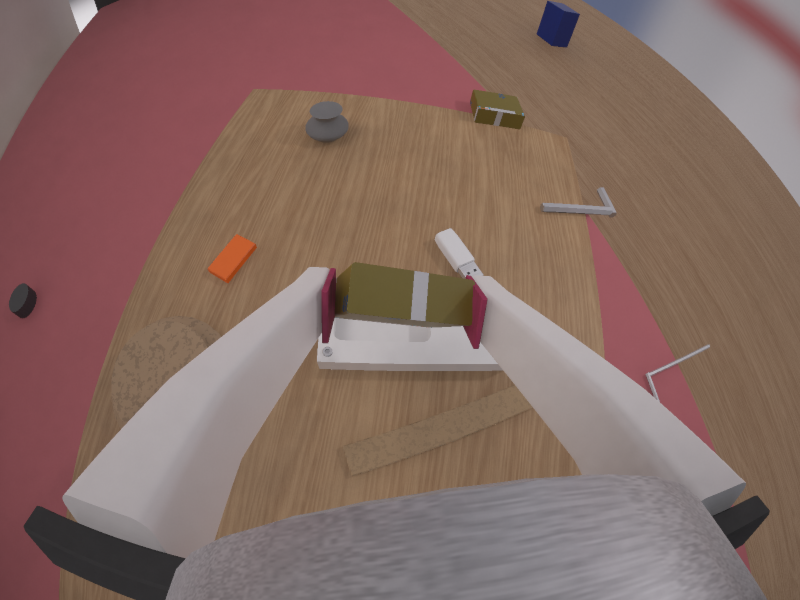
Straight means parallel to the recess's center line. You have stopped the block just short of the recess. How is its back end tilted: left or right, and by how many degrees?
Right, 16°
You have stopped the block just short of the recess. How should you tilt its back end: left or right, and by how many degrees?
Left, 16°
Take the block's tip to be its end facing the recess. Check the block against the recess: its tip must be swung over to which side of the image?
Right
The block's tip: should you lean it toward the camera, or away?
toward
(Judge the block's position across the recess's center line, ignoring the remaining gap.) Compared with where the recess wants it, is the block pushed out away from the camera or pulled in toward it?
Pulled in
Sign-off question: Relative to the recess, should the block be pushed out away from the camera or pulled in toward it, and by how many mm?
Out away from the camera, 11.8 mm
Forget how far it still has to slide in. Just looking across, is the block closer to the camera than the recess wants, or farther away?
closer
